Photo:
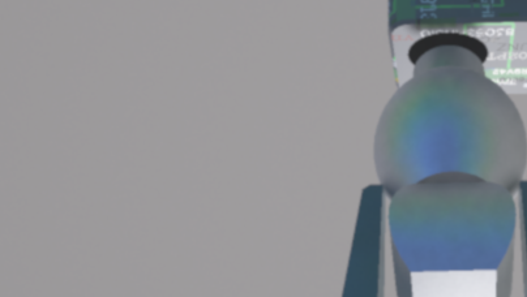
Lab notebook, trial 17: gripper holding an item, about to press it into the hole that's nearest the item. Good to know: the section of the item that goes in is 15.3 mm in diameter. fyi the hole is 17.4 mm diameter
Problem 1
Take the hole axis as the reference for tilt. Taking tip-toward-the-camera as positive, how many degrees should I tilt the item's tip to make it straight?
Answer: 24 degrees
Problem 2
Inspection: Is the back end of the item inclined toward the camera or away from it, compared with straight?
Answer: The back end is inclined 24° toward the camera.
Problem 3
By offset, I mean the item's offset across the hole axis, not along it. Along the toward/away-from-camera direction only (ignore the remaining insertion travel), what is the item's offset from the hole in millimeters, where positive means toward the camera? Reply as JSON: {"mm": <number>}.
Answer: {"mm": 2}
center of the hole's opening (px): (448, 54)
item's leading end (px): (448, 74)
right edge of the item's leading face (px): (483, 73)
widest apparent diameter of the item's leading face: 68 px
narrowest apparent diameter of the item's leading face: 56 px
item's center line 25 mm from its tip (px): (450, 152)
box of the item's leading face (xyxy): [414, 45, 482, 101]
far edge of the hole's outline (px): (448, 74)
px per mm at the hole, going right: 4.6
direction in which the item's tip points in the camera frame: [-0.03, -0.69, 0.73]
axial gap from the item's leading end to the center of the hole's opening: 6 mm
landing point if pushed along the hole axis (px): (448, 49)
